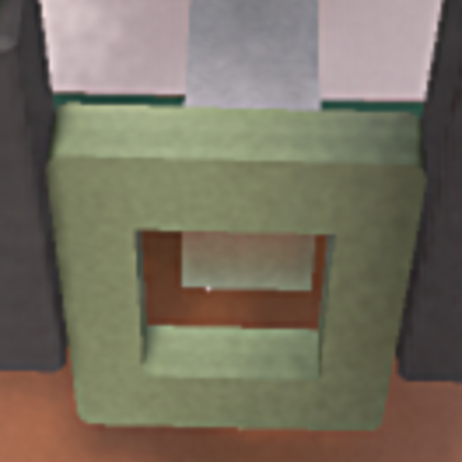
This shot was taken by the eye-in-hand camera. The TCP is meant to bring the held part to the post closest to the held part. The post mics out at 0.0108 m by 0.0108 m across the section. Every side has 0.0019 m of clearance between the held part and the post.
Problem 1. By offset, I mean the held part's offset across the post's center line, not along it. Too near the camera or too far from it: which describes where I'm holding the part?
Too far from it.

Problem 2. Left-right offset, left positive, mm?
1.1 mm
